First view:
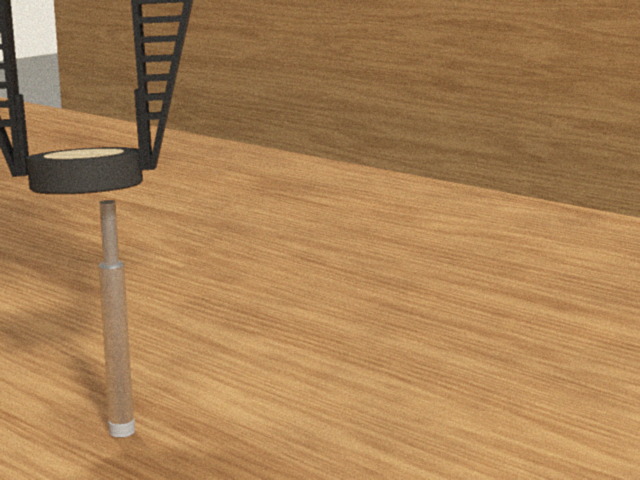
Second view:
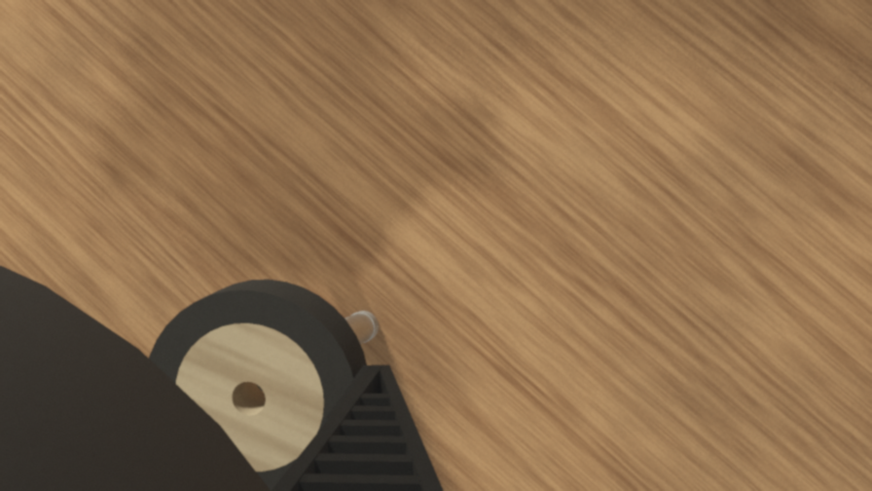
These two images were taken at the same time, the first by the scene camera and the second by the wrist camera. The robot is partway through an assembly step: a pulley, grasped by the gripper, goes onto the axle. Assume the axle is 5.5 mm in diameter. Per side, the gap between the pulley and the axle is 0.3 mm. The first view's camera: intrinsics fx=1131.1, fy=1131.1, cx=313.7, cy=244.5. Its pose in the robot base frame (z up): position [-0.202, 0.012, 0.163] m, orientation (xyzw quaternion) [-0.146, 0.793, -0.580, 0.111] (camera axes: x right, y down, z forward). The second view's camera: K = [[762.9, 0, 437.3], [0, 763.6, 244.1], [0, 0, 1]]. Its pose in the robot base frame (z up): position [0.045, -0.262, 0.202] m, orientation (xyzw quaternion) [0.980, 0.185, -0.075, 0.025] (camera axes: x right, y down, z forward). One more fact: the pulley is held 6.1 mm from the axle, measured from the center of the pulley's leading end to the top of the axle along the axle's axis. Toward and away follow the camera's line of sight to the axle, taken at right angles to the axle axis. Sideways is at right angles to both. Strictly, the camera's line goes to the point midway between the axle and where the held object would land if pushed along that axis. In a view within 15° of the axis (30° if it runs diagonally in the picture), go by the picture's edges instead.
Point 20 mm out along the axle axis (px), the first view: (103, 144)
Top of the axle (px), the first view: (107, 201)
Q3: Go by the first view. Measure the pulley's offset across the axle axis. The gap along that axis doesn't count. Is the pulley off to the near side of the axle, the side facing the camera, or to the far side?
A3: near
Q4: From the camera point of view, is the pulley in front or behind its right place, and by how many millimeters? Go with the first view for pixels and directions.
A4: In front, 0.8 mm
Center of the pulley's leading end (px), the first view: (86, 186)
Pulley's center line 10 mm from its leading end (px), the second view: (251, 396)
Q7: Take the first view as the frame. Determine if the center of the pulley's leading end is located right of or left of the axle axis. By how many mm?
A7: Left, 6.5 mm
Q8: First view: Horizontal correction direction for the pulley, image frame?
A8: right
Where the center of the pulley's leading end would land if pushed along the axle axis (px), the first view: (88, 203)
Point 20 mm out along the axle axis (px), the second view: (205, 405)
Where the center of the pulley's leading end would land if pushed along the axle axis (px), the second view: (281, 372)
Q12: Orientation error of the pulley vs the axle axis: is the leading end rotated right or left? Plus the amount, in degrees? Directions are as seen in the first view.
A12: Right, 1°
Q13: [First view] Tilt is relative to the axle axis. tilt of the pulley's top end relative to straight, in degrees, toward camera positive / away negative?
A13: -7°
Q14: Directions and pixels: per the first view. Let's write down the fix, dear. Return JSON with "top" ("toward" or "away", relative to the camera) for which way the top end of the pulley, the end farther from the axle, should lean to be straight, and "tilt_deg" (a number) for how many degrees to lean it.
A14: {"top": "toward", "tilt_deg": 7}
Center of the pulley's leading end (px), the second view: (270, 378)
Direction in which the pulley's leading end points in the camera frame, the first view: [0.05, 0.98, 0.19]
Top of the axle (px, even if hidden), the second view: (251, 382)
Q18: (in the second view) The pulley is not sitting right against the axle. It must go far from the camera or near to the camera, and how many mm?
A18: Far from the camera, by 6.5 mm.
